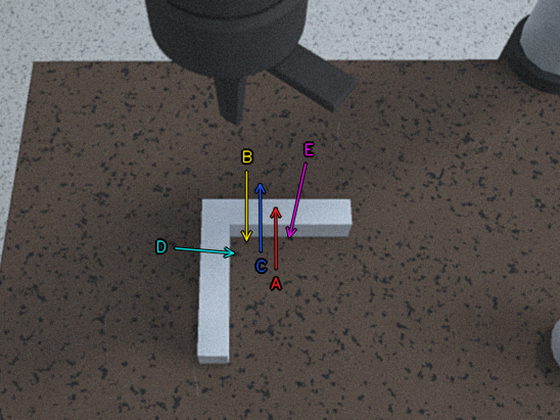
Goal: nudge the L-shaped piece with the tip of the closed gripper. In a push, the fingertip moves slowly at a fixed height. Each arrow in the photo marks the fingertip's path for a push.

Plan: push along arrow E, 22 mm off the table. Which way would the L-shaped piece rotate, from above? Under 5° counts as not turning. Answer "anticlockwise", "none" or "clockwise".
clockwise
